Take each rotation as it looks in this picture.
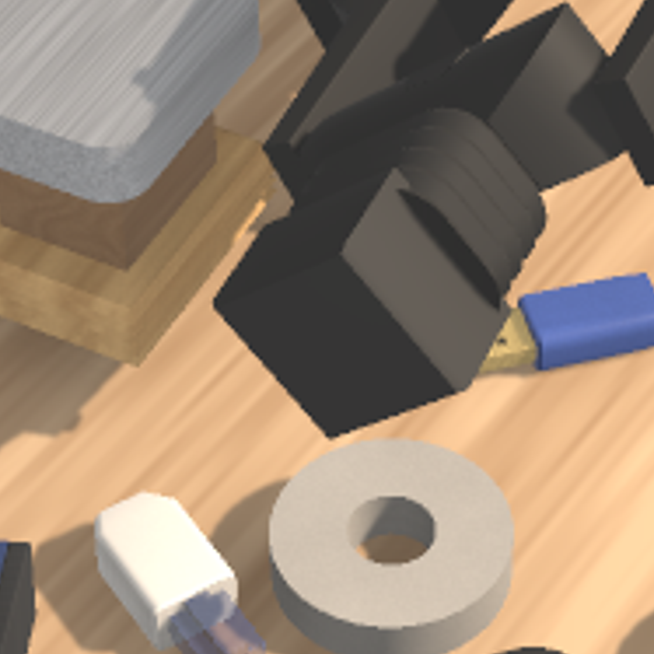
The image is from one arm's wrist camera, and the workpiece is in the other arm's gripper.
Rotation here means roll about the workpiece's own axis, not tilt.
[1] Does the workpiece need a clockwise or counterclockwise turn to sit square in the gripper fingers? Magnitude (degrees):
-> Clockwise, 12°
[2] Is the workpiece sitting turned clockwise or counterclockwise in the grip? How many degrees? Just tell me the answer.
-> Counterclockwise, 12°
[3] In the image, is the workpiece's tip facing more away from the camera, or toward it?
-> Toward
